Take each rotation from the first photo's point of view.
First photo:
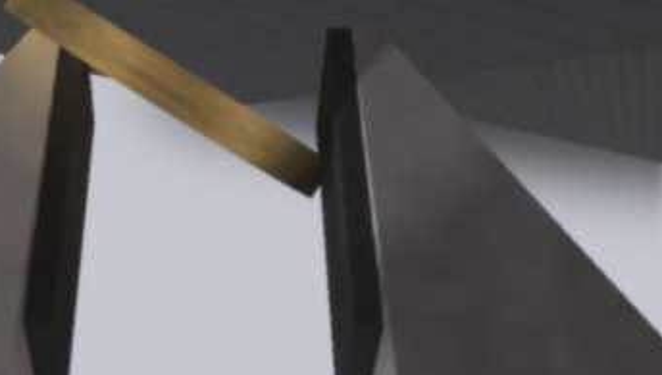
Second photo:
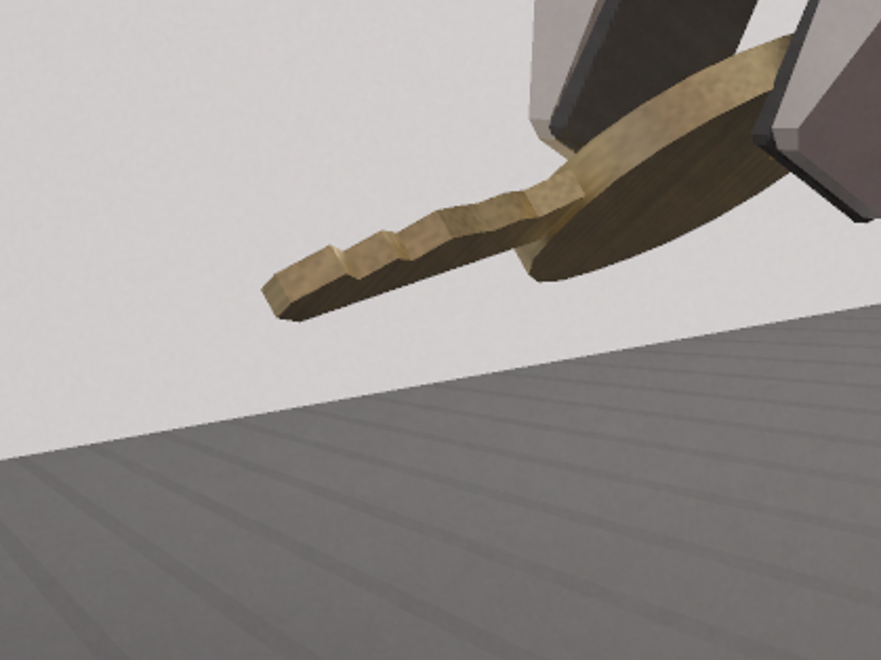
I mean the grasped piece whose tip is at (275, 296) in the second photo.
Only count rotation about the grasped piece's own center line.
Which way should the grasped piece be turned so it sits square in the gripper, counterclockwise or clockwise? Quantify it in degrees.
Counterclockwise, 31.2°

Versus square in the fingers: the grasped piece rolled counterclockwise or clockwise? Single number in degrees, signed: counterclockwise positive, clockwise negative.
-31.2
